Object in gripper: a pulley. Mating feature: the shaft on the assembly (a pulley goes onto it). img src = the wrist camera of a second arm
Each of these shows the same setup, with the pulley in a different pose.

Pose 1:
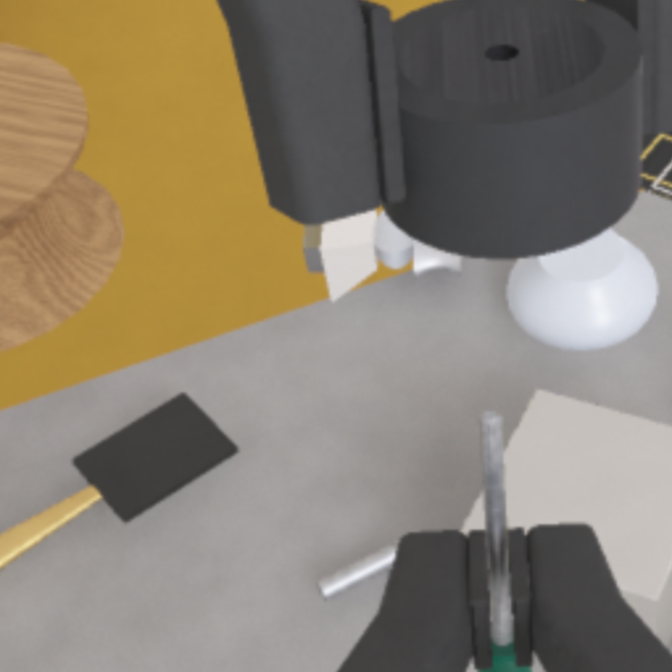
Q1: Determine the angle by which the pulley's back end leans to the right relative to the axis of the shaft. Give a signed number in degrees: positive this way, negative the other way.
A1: -1
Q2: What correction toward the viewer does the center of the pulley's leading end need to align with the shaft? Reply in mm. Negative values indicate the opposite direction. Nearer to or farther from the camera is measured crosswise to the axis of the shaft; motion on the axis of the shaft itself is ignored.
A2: -1.0
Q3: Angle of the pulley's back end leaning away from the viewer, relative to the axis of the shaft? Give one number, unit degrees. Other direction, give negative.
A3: -10
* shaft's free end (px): (489, 414)
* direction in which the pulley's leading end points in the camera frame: [0.05, 0.71, 0.70]
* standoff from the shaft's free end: 31.4 mm

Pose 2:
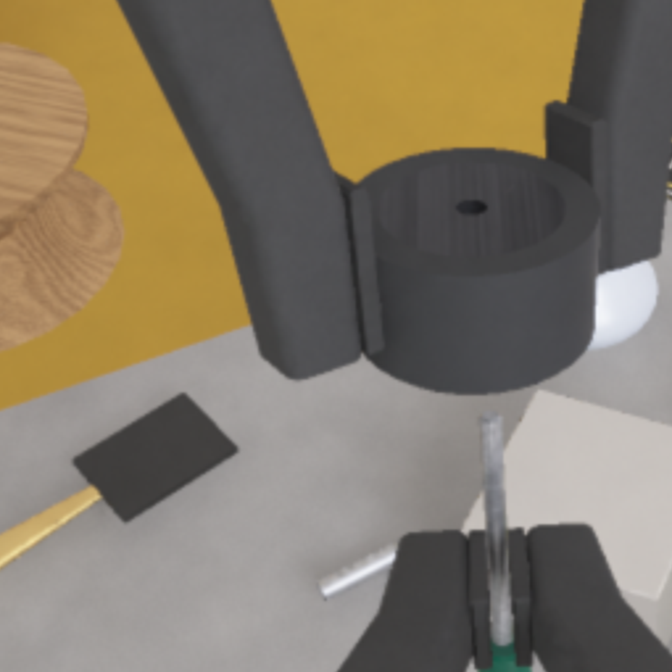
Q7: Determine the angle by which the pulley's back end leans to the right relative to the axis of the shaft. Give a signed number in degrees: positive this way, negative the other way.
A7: 2
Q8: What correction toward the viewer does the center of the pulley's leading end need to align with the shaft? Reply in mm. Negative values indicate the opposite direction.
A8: 1.8
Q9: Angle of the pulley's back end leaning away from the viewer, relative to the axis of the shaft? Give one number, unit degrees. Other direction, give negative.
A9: -7
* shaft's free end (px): (489, 414)
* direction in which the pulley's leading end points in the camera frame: [-0.01, 0.75, 0.66]
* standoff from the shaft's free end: 12.0 mm

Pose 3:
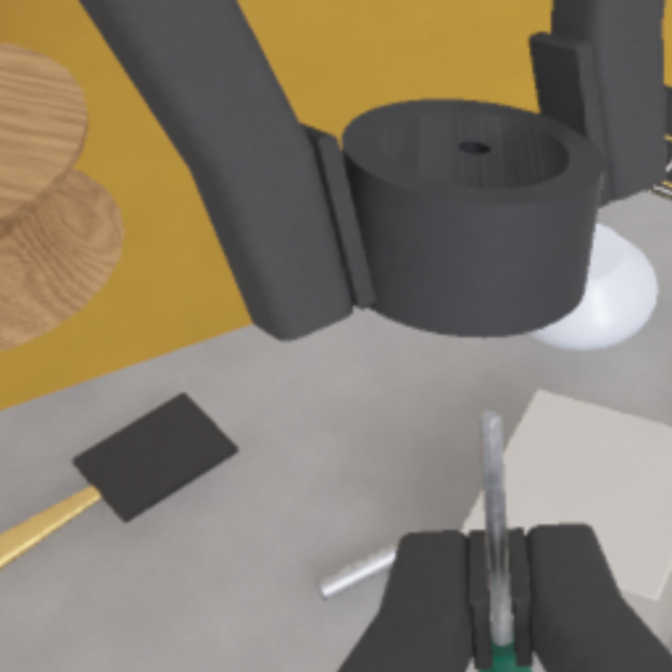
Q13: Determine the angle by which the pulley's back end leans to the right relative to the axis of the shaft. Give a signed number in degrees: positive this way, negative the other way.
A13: 8
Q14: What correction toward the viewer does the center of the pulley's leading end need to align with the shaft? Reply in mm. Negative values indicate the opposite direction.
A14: 0.8
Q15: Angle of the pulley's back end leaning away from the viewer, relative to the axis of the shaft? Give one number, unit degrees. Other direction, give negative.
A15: -2
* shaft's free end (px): (489, 414)
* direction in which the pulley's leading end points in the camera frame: [-0.11, 0.80, 0.59]
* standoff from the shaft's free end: 19.3 mm

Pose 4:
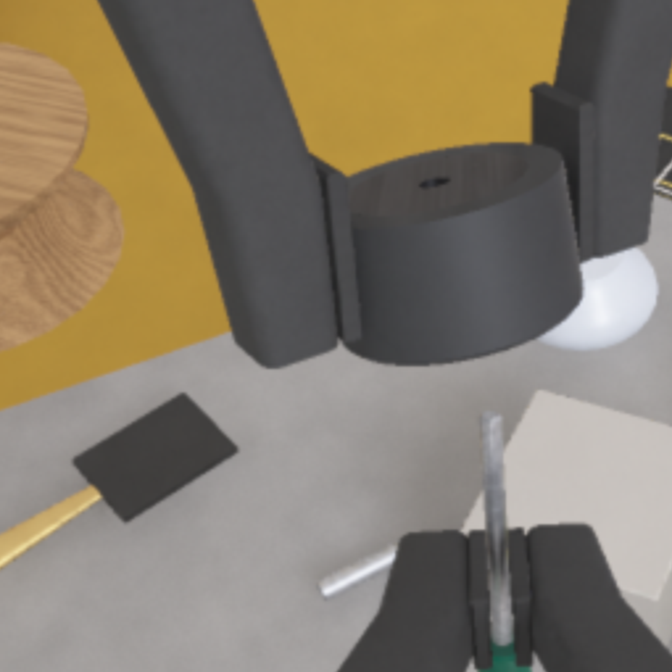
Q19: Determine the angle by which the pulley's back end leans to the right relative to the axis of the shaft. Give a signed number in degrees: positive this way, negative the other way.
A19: -8
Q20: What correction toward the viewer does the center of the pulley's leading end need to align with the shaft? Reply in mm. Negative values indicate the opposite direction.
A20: -1.7
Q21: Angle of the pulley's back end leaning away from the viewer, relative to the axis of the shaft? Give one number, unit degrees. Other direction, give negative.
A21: 6
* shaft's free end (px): (489, 414)
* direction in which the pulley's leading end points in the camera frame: [0.18, 0.86, 0.48]
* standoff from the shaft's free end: 15.4 mm

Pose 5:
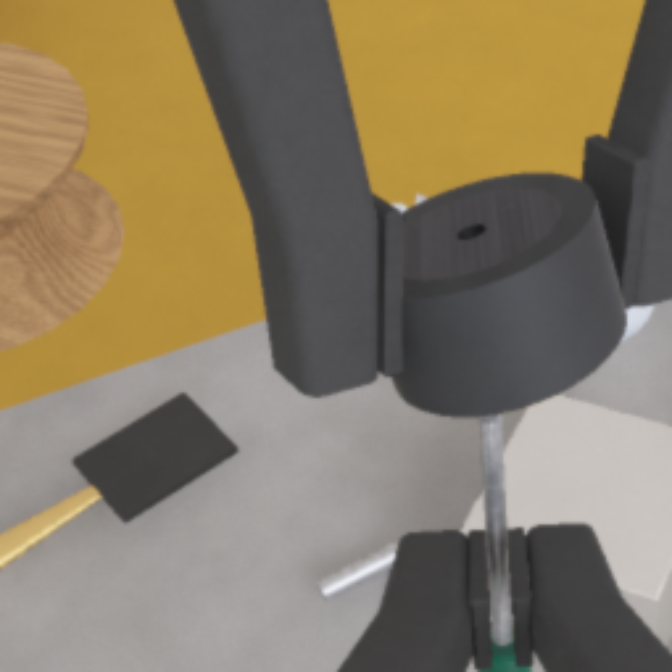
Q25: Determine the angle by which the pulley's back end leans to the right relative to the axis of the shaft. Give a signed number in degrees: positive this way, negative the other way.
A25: -14
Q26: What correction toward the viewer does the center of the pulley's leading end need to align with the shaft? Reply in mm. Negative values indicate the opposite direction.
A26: -0.3
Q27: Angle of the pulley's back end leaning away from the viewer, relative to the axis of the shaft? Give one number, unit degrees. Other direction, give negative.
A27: 0
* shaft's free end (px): (489, 414)
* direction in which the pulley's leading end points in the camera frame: [0.27, 0.78, 0.56]
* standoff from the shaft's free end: 9.4 mm

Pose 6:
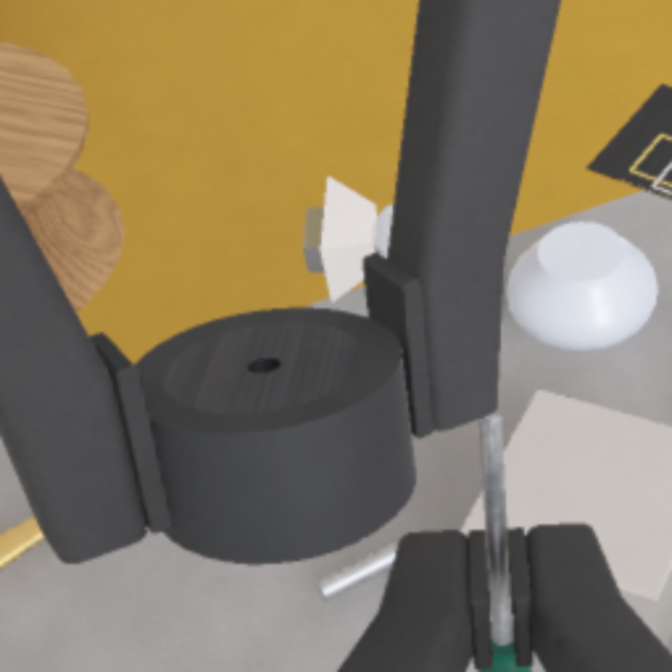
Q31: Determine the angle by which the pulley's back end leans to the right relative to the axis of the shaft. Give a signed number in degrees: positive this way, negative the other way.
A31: -1
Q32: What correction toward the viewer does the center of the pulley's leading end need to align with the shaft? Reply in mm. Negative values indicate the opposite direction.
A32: -17.6
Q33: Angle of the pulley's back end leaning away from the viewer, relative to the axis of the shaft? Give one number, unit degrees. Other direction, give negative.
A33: 2
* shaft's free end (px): (489, 414)
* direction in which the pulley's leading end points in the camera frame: [0.06, 0.84, 0.54]
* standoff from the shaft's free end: 2.3 mm

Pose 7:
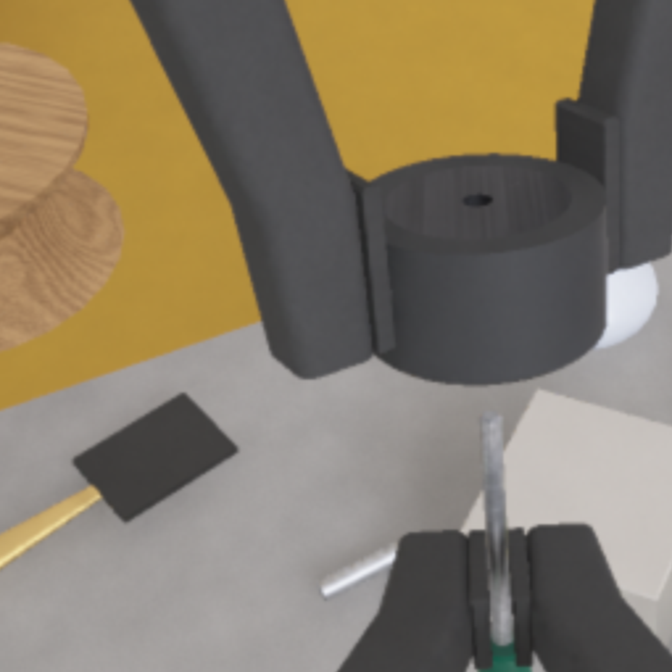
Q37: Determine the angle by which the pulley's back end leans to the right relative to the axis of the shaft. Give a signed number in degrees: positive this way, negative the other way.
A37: 0
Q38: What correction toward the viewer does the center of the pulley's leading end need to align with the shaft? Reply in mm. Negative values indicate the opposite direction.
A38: 0.0
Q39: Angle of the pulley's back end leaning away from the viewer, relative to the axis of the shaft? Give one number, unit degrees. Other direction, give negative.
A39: 0
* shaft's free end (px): (489, 414)
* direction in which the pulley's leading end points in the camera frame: [0.04, 0.82, 0.57]
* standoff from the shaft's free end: 12.7 mm

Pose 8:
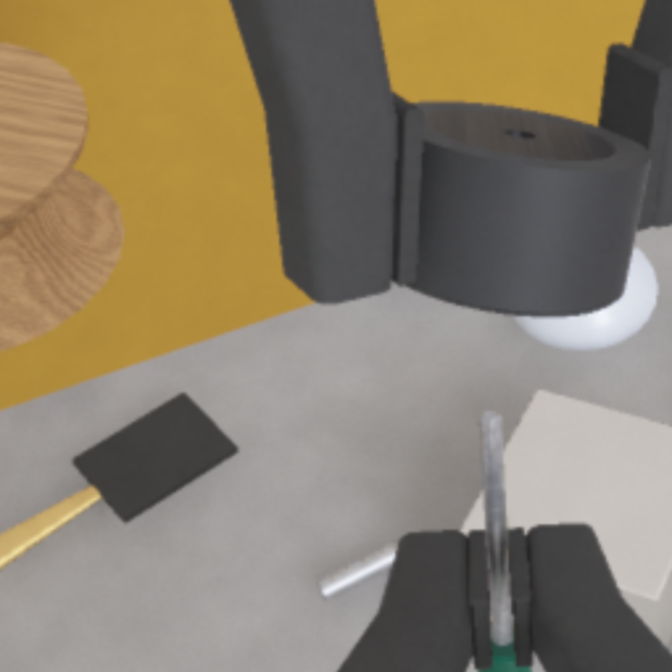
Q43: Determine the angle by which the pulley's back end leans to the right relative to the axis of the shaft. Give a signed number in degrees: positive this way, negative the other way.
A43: 11
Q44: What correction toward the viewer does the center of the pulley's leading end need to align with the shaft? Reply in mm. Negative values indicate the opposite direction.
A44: -2.3
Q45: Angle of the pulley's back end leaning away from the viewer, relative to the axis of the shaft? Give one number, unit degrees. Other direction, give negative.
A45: 8
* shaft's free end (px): (489, 414)
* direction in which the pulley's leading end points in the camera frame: [-0.16, 0.88, 0.44]
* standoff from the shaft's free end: 21.1 mm
